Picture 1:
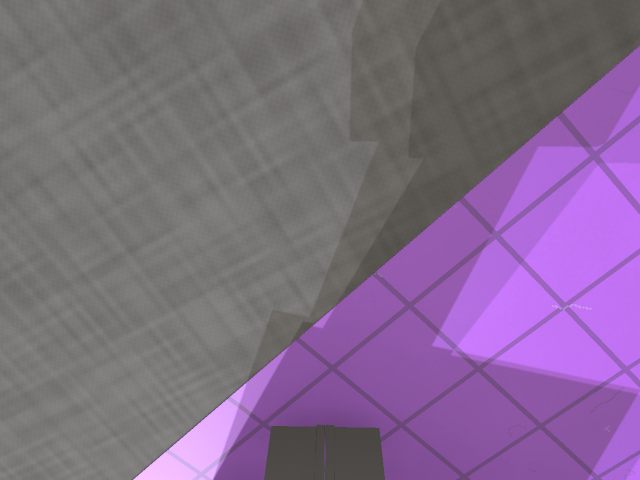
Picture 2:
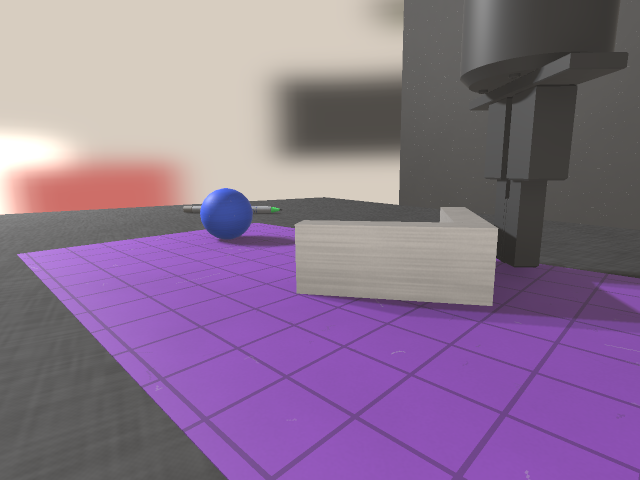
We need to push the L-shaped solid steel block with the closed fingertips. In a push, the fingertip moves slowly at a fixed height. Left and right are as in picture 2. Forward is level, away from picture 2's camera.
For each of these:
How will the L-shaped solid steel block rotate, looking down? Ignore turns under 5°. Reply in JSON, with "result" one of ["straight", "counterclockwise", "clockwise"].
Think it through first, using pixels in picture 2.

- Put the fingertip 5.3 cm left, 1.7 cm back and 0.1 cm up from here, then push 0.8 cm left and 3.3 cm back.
Center of mass: (425, 251)
Path: (427, 269) to (431, 290)
Looking along the push, its line passes 0.2 cm left of the center of mass.
That leaves almost no lever to turn it.
Answer: {"result": "straight"}
